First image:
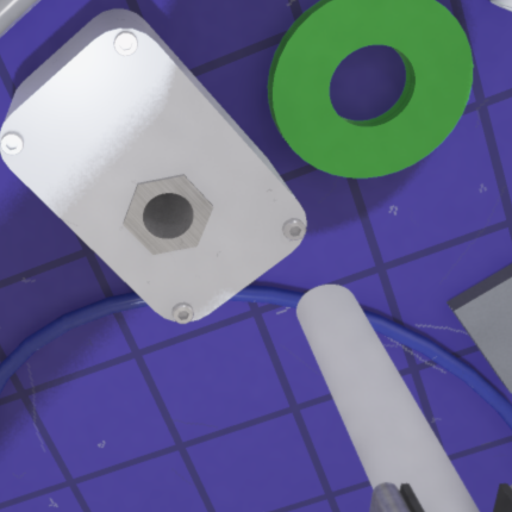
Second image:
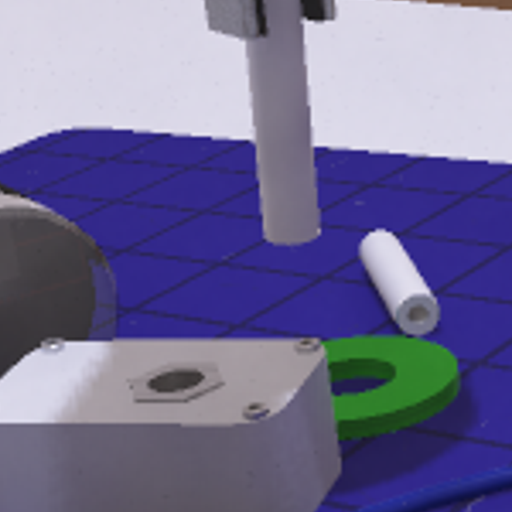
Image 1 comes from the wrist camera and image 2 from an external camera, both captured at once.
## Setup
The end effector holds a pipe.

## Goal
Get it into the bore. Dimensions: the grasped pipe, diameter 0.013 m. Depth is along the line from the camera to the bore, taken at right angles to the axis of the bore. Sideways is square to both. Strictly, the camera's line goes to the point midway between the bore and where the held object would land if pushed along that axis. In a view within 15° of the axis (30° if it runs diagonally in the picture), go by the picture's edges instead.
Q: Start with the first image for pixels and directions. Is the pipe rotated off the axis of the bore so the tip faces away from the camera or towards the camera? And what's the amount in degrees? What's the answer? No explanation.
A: towards, 5.1 degrees

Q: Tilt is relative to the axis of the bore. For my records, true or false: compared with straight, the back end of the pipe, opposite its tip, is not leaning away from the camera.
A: False

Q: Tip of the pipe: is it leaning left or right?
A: Right.

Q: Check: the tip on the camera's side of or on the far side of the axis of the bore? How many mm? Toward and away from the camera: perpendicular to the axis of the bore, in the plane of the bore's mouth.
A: far side, 19.9 mm

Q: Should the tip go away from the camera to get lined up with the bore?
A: no
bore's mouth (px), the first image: (168, 216)
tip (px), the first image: (326, 308)
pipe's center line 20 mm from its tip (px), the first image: (362, 379)
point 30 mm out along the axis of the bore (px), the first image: (185, 280)
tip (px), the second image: (292, 233)
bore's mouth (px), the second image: (176, 380)
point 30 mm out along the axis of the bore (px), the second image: (155, 259)
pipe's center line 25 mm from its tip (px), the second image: (282, 131)
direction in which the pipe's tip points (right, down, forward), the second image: [0.05, 0.89, 0.46]
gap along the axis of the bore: 29.2 mm
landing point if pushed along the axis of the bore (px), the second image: (308, 350)
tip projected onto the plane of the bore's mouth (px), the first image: (286, 242)

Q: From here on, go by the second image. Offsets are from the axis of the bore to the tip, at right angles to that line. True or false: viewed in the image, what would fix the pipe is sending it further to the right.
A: False

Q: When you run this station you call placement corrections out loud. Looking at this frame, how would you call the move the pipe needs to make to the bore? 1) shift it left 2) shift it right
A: 1
